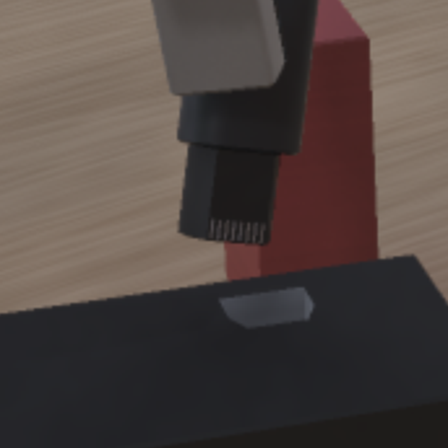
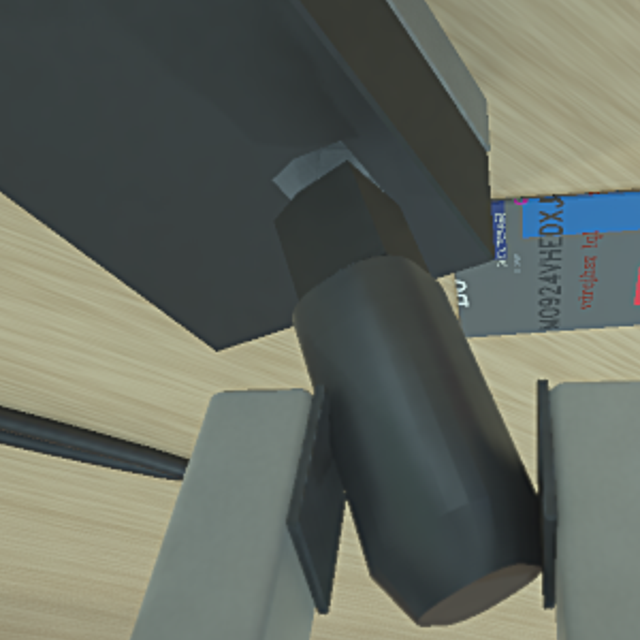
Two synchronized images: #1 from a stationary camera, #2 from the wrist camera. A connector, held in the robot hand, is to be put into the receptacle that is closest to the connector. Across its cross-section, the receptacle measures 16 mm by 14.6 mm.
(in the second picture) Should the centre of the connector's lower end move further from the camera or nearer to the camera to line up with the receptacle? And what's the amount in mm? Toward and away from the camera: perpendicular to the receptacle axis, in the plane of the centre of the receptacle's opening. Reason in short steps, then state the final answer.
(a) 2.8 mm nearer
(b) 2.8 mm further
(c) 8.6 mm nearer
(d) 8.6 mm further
The second picture: tip at (334, 208), receptacle at (329, 186)
The first picture: tip at (226, 239), receptacle at (269, 308)
Let g be the gap along the axis, d the offset away from the second picture's camera, and s the offset to the right in the second picture
s ≈ 1.2 mm
In the second picture it looks 3.1 mm out along the axis: 0.73 g + 0.68 d = 3.1
In the first picture it looks 13.1 mm out along the axis: 0.91 g - 0.18 d + 0.37 s = 13.1
Solving: g = 12.2 mm, d = -8.6 mm
Answer: d

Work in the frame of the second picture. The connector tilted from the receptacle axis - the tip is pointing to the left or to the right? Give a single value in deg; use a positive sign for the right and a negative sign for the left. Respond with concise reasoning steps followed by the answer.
Tip at (334, 208)
50 mm back along its center line: (464, 548)
If it were straight, that would be at (288, 580)
The difference has a component of 174.4 px to the right
At about 9.54 px/mm, that's 174.4 / 9.54 = 18.3 mm
Its rear end leans asin(18.3 / 50) = 21° that way, so its tip points to the left
Answer: -21

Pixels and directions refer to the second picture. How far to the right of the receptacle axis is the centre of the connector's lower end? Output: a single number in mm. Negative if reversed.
1.2
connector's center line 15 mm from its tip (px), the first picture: (236, 159)
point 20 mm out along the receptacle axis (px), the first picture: (264, 208)
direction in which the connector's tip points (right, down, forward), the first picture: [-0.11, 0.99, -0.05]
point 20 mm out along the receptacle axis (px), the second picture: (316, 285)
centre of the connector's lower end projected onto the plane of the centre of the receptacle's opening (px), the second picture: (341, 150)
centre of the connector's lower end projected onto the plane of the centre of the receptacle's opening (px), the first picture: (230, 300)
